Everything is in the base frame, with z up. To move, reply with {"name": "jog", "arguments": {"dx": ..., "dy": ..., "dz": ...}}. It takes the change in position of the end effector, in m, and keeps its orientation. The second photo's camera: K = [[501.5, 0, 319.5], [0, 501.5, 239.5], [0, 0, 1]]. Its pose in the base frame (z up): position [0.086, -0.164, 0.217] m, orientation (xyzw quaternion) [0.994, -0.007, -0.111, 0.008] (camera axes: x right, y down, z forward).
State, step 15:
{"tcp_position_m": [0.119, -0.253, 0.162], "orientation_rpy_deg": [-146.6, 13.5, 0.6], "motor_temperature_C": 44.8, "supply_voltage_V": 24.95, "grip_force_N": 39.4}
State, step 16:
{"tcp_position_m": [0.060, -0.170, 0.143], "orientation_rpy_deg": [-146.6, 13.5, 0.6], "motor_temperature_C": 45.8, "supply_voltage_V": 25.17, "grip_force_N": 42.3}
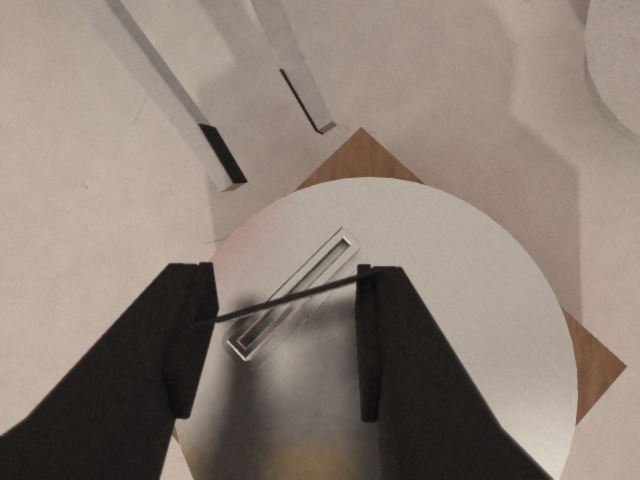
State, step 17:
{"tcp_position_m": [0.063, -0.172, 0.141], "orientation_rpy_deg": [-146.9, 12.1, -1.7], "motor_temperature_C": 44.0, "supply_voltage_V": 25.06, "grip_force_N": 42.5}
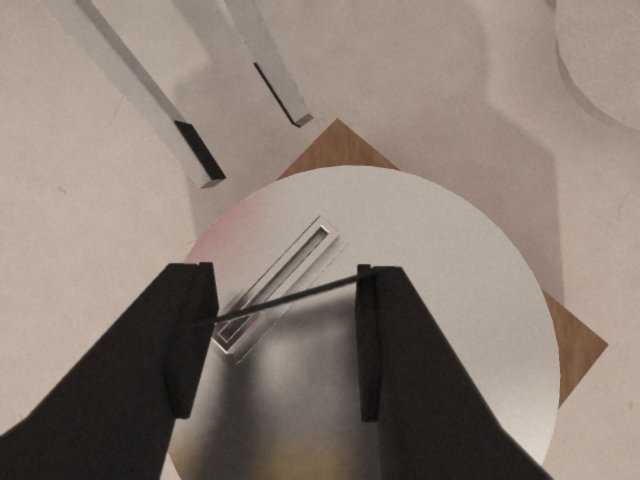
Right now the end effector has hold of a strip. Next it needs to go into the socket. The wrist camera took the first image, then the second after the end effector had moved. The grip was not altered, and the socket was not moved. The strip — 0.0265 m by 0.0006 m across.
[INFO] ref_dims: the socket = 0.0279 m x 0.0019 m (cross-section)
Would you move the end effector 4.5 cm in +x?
{"name": "jog", "arguments": {"dx": 0.045, "dy": 0.000, "dz": 0.000}}
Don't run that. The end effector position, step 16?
[0.060, -0.170, 0.143]
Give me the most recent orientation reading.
[-146.9, 12.1, -1.7]
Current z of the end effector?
0.141
